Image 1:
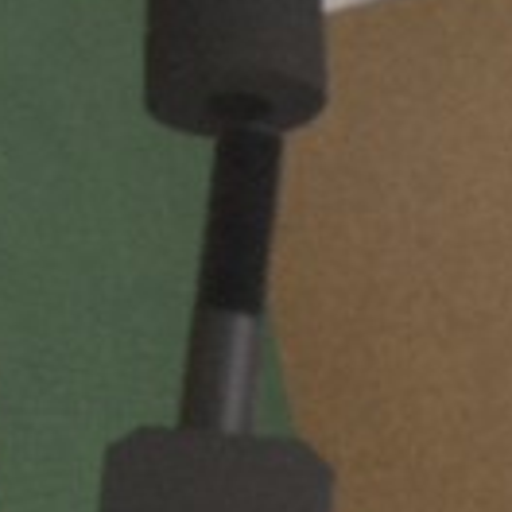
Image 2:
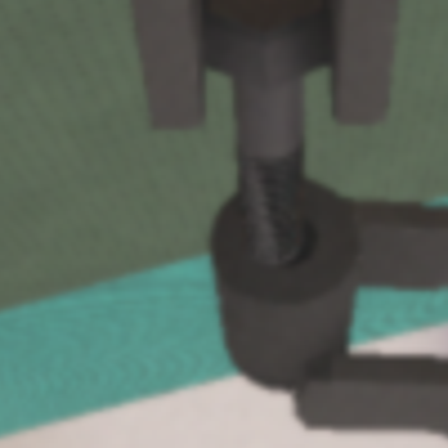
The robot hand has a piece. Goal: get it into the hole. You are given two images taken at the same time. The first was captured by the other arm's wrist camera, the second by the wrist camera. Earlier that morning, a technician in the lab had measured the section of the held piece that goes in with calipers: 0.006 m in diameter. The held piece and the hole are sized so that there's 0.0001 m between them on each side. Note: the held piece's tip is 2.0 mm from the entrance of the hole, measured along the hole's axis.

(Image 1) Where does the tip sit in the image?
[250, 135]
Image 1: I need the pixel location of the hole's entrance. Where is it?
[235, 107]
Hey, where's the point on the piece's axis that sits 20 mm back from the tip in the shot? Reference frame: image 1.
[220, 375]
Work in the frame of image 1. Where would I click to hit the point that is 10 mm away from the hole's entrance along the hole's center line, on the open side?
[236, 223]
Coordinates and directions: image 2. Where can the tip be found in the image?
[272, 240]
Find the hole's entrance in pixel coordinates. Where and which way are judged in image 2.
[285, 238]
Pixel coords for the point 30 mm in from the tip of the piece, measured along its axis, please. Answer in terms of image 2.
[265, 8]
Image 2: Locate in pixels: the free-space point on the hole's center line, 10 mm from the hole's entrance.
[285, 186]
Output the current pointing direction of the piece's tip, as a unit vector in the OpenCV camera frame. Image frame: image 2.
[0.03, 0.40, 0.92]
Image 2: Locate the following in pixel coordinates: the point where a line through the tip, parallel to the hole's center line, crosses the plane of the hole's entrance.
[272, 249]
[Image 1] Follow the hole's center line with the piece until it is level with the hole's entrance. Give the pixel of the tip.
[250, 113]
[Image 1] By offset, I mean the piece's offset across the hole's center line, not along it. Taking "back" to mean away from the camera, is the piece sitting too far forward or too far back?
too far back
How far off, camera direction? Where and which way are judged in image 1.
1.3 mm too far from the camera.
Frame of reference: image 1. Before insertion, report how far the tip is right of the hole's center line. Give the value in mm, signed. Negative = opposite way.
1.2
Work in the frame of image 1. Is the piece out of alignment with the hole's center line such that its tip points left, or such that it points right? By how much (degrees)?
right, 8 degrees
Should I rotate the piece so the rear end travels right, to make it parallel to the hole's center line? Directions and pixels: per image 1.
yes
